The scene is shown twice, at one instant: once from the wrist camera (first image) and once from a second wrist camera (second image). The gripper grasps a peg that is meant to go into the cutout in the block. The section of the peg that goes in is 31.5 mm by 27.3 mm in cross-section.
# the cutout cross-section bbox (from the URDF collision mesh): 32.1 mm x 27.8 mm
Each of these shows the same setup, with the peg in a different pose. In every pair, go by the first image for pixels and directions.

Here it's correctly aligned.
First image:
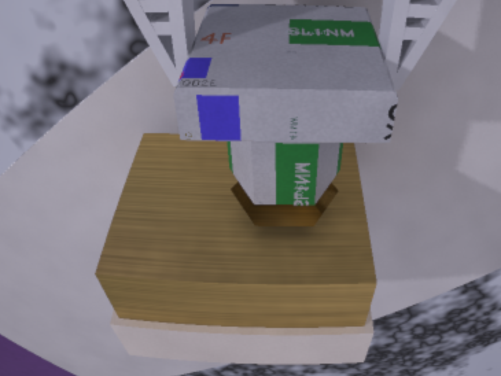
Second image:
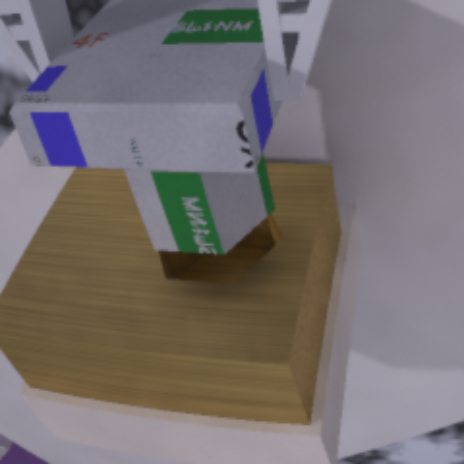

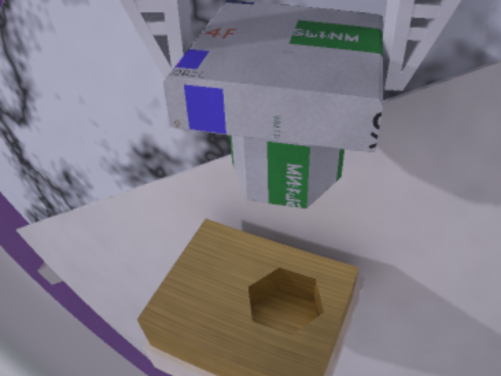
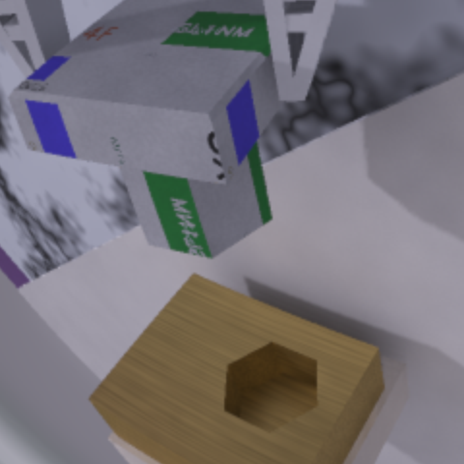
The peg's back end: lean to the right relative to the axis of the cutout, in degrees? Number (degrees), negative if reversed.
0

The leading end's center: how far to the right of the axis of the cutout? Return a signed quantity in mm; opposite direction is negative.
0.0

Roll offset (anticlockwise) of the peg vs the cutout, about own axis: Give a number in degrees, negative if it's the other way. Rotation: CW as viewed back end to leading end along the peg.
12

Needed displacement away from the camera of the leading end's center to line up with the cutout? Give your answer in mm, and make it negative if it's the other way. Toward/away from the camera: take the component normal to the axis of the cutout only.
0.1

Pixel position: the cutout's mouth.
(285, 299)

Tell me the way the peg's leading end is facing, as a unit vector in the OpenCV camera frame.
[-0.06, 0.81, 0.58]
